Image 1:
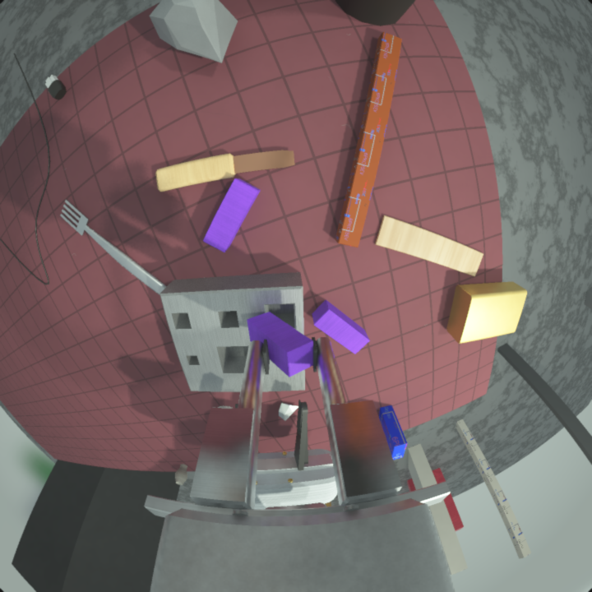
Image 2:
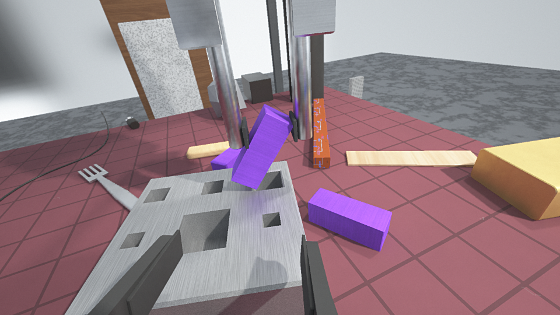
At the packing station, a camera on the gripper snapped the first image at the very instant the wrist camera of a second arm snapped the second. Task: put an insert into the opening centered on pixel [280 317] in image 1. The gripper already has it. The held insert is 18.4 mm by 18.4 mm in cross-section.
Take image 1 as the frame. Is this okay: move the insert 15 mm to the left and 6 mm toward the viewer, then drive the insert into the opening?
Not yet. That move goes the wrong way. Tilt the insert's back end 33° to the left and 8° away from the viewer, pivoting on its tip. Move the insert 15 mm to the right and 6 mm toward the viewer. Then slide it straight in.

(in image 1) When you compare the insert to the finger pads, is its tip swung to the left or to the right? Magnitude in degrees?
34° left

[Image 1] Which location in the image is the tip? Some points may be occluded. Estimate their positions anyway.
(259, 326)

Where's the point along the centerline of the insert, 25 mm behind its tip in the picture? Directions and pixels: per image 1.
(277, 340)

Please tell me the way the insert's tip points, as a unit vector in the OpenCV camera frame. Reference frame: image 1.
[-0.59, -0.30, 0.75]

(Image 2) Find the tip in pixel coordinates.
(244, 177)

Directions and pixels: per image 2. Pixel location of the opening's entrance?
(267, 179)

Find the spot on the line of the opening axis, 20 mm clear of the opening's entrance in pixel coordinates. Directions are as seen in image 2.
(263, 156)

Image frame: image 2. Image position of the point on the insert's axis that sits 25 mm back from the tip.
(259, 149)

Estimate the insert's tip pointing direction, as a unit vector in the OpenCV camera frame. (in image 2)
[-0.47, 0.79, 0.38]

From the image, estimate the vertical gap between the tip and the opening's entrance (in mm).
6

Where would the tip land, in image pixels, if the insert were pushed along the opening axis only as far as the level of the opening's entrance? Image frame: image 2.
(245, 185)

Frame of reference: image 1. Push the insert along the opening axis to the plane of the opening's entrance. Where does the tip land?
(259, 321)

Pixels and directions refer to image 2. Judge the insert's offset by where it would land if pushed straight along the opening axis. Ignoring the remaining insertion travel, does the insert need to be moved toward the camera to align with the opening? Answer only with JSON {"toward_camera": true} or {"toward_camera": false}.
{"toward_camera": false}

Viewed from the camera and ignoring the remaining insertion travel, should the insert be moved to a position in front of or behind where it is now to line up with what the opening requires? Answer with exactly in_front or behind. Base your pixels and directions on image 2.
behind
